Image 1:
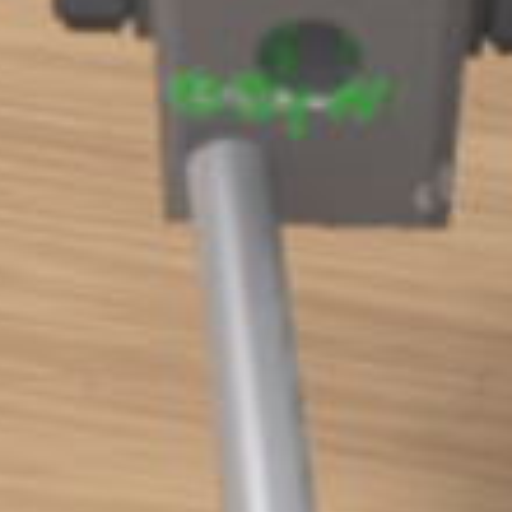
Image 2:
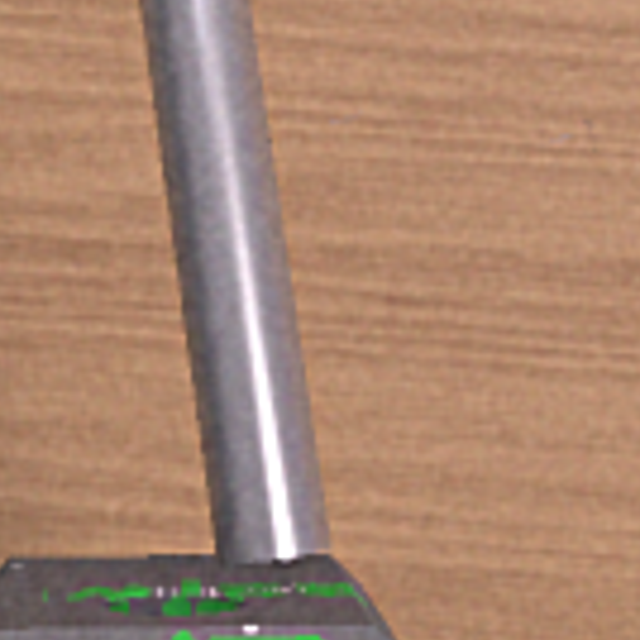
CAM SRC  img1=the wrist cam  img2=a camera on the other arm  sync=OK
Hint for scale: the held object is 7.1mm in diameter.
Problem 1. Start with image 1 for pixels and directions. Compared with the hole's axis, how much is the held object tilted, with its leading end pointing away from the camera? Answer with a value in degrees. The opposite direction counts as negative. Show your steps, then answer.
If it were straight, the held object would be seen about 43° from end-on
It's seen about 50° from end-on
Its rear end leans 50 - 43 = 7° farther from the camera, so its leading end points closer to the camera
Answer: -7
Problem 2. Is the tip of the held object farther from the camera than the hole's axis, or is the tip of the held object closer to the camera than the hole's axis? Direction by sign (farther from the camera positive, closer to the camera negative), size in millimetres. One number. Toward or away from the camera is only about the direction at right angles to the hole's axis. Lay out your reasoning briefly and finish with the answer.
Image 1: leading end at [230, 168], hole at [309, 62]
Image 2: leading end at [274, 557], hole at [174, 601]
Let g be the gap along the axis, d the offset away from image 1's camera, and s the offset to the right in image 1
s ≈ -5.9 mm
In image 1 it looks 8.6 mm out along the axis: 0.64 g + 0.77 d + 0.02 s = 8.6
In image 2 it looks 2.5 mm out along the axis: 0.99 g + 0.17 d = 2.5
Solving: g = 0.7 mm, d = 10.8 mm
Answer: 10.8
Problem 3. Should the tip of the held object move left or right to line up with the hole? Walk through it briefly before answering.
Leading end at [230, 168], hole at [309, 62]
Gap along the axis ≈ 0.8 mm
Pushed straight in, it lands at [230, 161]
Its miss has a component of 73.9 px left
Scale that way ≈ 12.59 px/mm
Offset = 73.9 / 12.59 = 5.9 mm
Answer: right
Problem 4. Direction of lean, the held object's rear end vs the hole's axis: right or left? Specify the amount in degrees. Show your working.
Leading end at [230, 168]
30 mm back along its center line: [264, 482]
If it were straight, that would be at [212, 453]
The difference has a component of 53.3 px right
At about 13.66 px/mm, that's 53.3 / 13.66 = 3.9 mm
Its rear end leans asin(3.9 / 30) = 7° that way, so its leading end points left
Answer: right, 7°
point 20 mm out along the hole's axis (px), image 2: [171, 241]
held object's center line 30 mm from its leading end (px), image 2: [205, 78]
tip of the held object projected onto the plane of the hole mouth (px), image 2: [275, 570]
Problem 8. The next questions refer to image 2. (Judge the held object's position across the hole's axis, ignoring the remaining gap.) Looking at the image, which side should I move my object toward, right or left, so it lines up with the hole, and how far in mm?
Left, 5.8 mm
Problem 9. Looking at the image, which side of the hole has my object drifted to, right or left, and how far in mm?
Right, 5.8 mm
